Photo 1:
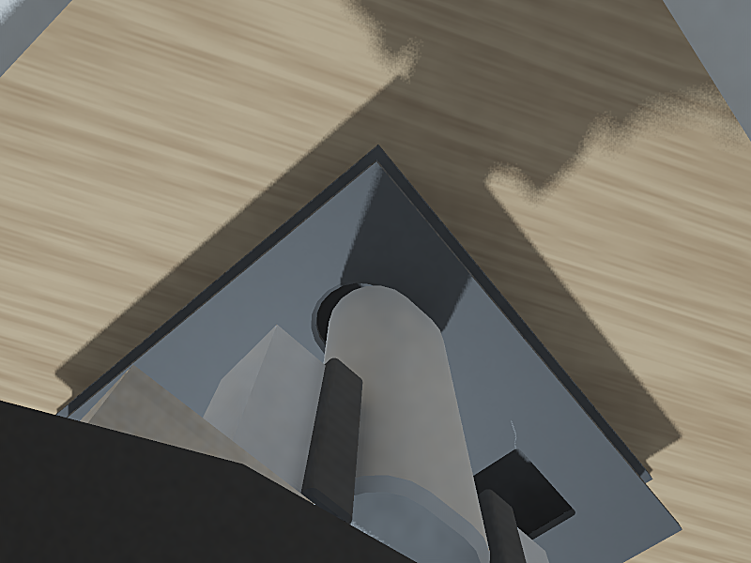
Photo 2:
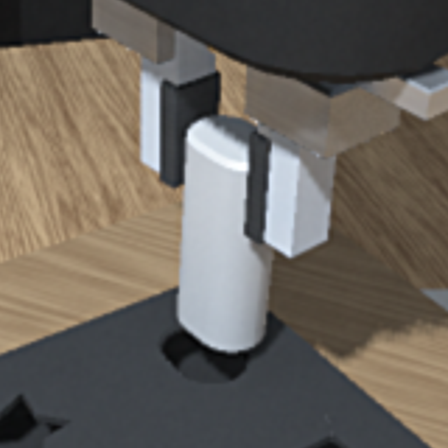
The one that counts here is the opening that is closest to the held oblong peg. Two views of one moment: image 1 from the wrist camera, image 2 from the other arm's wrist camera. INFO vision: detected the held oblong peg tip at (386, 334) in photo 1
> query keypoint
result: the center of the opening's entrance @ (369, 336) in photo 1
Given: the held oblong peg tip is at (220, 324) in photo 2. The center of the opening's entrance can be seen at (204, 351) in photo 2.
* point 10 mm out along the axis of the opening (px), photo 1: (367, 360)
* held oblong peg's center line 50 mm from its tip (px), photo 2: (235, 146)
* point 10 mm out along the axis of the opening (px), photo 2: (205, 318)
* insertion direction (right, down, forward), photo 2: [-0.05, 0.82, 0.57]
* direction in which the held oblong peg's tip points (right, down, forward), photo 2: [-0.08, 0.80, 0.60]
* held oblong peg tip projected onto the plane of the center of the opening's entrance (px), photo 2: (219, 344)
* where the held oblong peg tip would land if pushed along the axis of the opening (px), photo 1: (386, 321)

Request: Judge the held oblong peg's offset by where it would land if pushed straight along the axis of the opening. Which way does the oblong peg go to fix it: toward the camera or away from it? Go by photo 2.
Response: Toward the camera, 3.0 mm.

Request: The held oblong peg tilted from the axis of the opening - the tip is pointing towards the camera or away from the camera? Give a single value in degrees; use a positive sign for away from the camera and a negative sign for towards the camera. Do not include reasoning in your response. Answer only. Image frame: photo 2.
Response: 2.0

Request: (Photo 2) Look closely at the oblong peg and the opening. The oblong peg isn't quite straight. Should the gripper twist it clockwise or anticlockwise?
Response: clockwise

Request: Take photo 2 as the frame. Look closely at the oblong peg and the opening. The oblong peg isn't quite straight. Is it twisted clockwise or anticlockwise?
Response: anticlockwise

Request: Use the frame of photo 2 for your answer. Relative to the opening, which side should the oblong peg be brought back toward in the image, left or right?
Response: Left

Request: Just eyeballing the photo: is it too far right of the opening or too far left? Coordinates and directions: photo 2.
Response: It's too far right.

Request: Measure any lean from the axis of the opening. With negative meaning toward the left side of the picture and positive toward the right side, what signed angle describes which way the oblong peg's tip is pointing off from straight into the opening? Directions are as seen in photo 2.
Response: -1.5°
